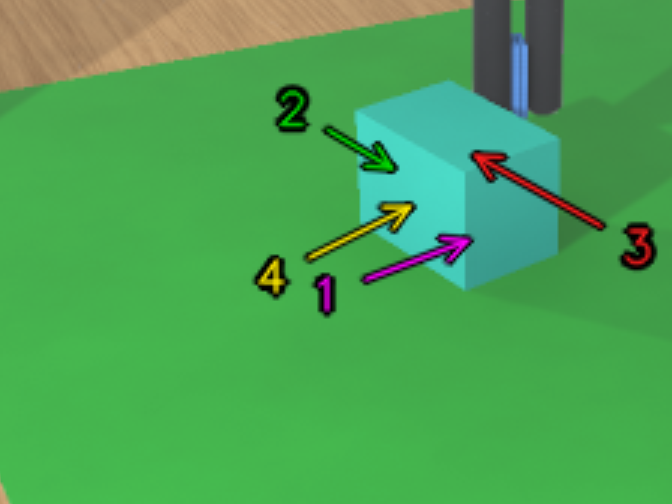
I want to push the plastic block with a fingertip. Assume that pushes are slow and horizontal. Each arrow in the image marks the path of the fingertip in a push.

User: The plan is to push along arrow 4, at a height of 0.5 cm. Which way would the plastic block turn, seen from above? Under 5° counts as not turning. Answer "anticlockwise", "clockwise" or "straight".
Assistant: clockwise
